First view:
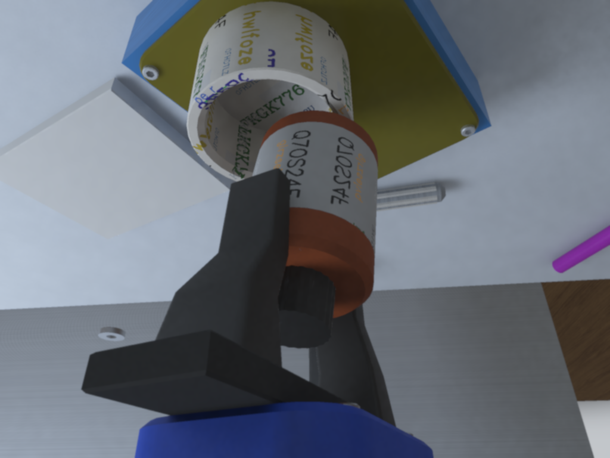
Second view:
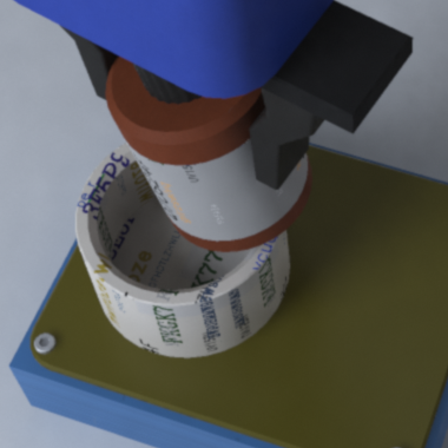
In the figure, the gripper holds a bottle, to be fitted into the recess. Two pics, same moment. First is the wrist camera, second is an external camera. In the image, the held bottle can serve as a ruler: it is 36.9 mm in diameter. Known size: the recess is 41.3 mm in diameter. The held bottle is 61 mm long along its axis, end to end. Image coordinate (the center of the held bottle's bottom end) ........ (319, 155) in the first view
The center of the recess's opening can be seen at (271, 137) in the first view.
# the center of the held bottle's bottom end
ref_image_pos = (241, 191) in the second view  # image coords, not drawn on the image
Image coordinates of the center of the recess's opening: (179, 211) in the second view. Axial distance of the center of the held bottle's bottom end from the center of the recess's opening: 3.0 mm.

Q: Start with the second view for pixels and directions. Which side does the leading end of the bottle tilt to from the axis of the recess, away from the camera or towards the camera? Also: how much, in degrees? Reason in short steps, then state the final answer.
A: Leading end at (241, 191)
30 mm back along its center line: (208, 121)
If it were straight, that would be at (230, 124)
The difference has a component of 8.4 px away from the camera
At about 3.61 px/mm, that's 8.4 / 3.61 = 2.3 mm
Its rear end leans asin(2.3 / 30) = 4° that way, so its leading end points towards the camera
Answer: Towards, 4 degrees
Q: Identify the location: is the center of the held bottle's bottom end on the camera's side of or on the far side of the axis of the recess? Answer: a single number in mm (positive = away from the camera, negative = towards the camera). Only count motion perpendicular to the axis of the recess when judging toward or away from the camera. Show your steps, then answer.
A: The second view: leading end at (241, 191), recess at (179, 211)
The first view: leading end at (319, 155), recess at (271, 137)
Let g be the gap along the axis, d the offset away from the second view's camera, and s the offset to the right in the second view
s ≈ 15.8 mm
In the second view it looks 1.1 mm out along the axis: 0.51 g + 0.86 d - 0.04 s = 1.1
In the first view it looks 4.6 mm out along the axis: 0.72 g - 0.67 d + 0.16 s = 4.6
Solving: g = 3.1 mm, d = 0.2 mm
Answer: +0.2
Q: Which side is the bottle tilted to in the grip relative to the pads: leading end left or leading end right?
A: Right
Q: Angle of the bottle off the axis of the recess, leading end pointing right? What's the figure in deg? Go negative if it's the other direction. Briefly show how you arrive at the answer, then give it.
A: Leading end at (241, 191)
30 mm back along its center line: (208, 121)
If it were straight, that would be at (230, 124)
The difference has a component of 20.9 px left
At about 4.39 px/mm, that's 20.9 / 4.39 = 4.8 mm
Its rear end leans asin(4.8 / 30) = 9° that way, so its leading end points right
Answer: +9
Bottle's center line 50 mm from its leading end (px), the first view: (298, 289)
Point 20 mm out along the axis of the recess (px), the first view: (268, 188)
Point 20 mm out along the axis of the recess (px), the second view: (169, 168)
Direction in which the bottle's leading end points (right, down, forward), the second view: [0.16, 0.57, 0.80]
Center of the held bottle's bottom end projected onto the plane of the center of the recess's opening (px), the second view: (242, 197)
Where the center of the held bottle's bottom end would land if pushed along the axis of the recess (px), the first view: (318, 148)
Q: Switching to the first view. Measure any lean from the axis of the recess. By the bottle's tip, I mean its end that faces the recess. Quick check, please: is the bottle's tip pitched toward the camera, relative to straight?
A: No
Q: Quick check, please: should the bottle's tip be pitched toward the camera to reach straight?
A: Yes
